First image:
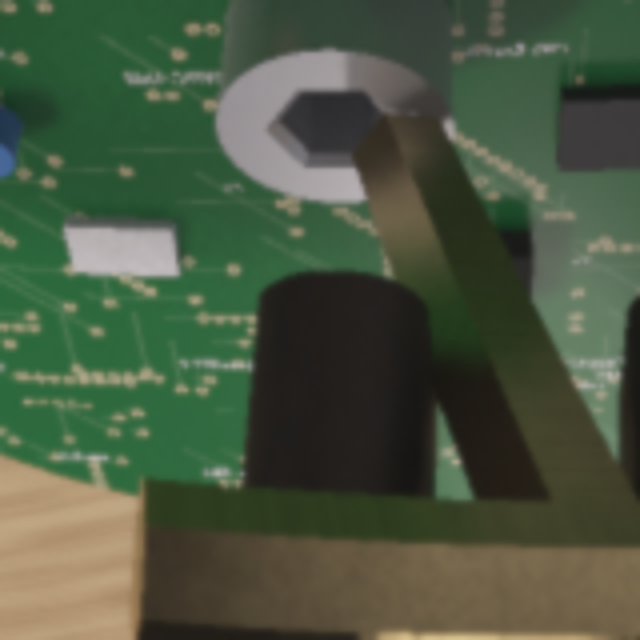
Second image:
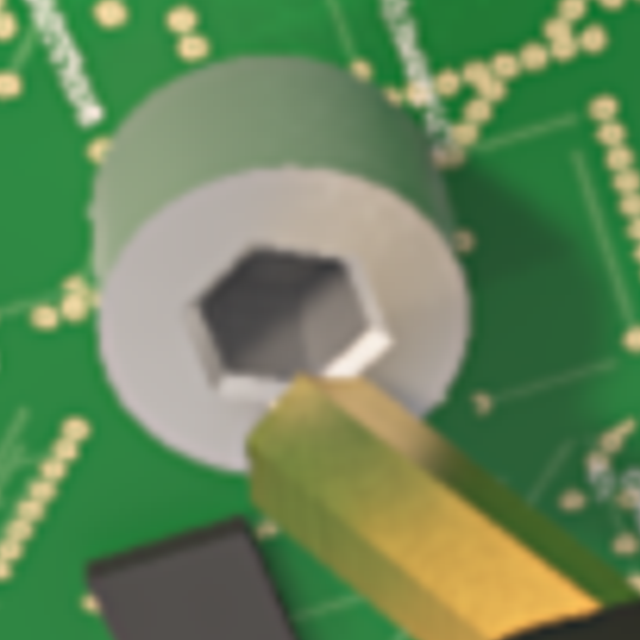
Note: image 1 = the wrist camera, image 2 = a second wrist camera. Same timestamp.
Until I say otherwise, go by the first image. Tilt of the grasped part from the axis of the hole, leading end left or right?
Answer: Left
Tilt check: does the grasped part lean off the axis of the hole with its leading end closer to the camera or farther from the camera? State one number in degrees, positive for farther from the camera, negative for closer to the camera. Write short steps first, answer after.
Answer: If it were straight, the grasped part would be seen about 51° from end-on
It's seen about 22° from end-on
Its back end leans 51 - 22 = 29° closer to the camera, so its leading end points farther from the camera
=> 29
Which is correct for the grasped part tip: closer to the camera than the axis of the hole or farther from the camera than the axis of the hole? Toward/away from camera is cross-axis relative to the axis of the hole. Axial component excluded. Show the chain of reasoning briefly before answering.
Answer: The first image: leading end at x=404, y=157, hole at x=334, y=130
The second image: leading end at x=302, y=435, hole at x=285, y=326
Let g be the gap along the axis, d the offset away from the first image's camera, and s the offset to the right in the first image
s ≈ 5.3 mm
In the first image it looks 1.8 mm out along the axis: 0.76 g + 0.65 d - 0.02 s = 1.8
In the second image it looks 0.1 mm across the axis (right is positive): -0.99 d + 0.16 s = 0.1
Solving: g = 1.9 mm, d = 0.8 mm
=> Farther
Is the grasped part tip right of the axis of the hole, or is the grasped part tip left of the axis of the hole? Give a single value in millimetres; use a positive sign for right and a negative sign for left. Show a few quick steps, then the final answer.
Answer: Leading end at x=404, y=157, hole at x=334, y=130
Gap along the axis ≈ 1.8 mm
Pushed straight in, it lands at x=405, y=138
Its miss has a component of 70.3 px right
Scale that way ≈ 13.26 px/mm
Offset = 70.3 / 13.26 = 5.3 mm
=> 5.3
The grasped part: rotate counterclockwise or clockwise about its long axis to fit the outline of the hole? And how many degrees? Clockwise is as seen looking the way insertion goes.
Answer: 11 degrees counterclockwise
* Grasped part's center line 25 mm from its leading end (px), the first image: x=463, y=293
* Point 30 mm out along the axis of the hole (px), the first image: x=323, y=471
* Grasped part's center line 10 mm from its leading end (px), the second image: x=425, y=533
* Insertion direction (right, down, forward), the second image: [-0.20, -0.60, 0.77]
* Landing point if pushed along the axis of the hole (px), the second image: x=299, y=414
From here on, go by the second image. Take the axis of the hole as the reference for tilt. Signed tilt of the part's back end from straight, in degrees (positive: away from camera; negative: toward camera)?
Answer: +3°
